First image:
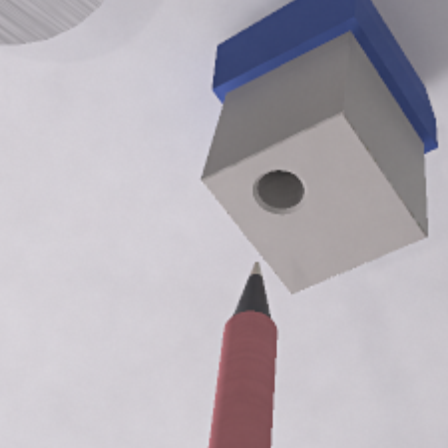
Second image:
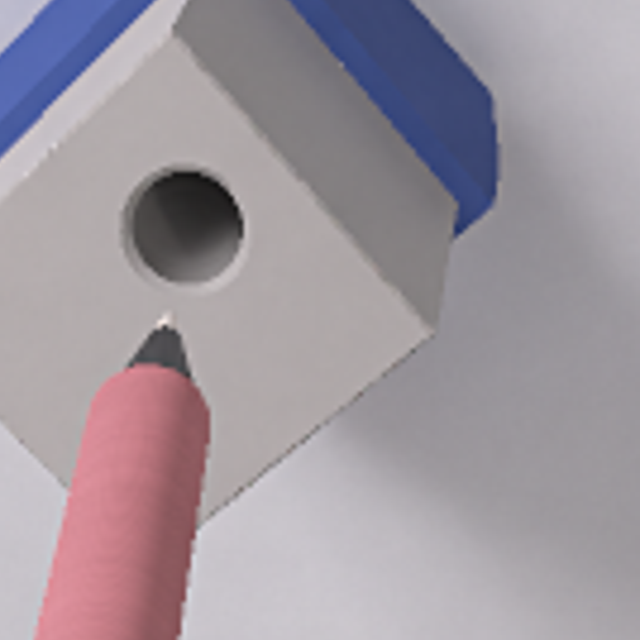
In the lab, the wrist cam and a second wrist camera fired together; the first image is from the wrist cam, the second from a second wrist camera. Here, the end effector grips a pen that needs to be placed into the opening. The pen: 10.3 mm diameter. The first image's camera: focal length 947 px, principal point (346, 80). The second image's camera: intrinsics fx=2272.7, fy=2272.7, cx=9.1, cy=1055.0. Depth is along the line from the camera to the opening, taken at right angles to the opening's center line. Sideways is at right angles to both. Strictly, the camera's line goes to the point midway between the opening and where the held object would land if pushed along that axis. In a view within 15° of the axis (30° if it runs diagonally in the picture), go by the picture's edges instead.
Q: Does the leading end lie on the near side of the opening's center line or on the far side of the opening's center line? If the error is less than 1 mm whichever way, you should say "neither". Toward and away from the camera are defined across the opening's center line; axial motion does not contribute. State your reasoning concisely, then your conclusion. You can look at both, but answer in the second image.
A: The second image: leading end at (170, 317), opening at (185, 232)
The first image: leading end at (257, 263), opening at (280, 192)
Let g be the gap along the axis, d the offset away from the second image's camera, and s the offset to the right in the second image
s ≈ 1.8 mm
In the second image it looks 7.1 mm out along the axis: 0.35 g + 0.94 d - 0.01 s = 7.1
In the first image it looks 15.5 mm out along the axis: 0.6 g + 0.34 d - 0.72 s = 15.5
Solving: g = 30.0 mm, d = -3.6 mm
So: Near side
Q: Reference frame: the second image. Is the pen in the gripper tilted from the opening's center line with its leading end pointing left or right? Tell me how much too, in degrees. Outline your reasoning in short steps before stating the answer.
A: Leading end at (170, 317)
50 mm back along its center line: (114, 603)
If it were straight, that would be at (65, 567)
The difference has a component of 58.9 px right
At about 13.63 px/mm, that's 58.9 / 13.63 = 4.3 mm
Its tail end leans asin(4.3 / 50) = 5° that way, so its leading end points left
So: Left, 5°
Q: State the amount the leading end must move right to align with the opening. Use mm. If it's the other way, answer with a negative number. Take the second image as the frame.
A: -1.8
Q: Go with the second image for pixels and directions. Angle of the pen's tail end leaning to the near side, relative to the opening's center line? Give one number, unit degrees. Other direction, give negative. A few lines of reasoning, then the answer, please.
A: If it were straight, the pen would be seen about 22° from end-on
It's seen about 24° from end-on
Its tail end leans 24 - 22 = 2° to the far side, so its leading end points to the near side
So: -2
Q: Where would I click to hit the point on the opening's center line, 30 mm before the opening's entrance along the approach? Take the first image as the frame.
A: (265, 277)
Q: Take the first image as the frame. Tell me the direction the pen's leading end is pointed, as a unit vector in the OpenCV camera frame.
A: [-0.03, -0.45, 0.89]
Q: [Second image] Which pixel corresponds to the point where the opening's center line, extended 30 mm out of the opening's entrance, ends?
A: (137, 343)
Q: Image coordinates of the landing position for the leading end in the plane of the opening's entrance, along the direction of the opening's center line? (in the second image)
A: (215, 208)
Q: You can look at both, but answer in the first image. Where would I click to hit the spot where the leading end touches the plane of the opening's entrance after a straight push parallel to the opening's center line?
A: (272, 180)
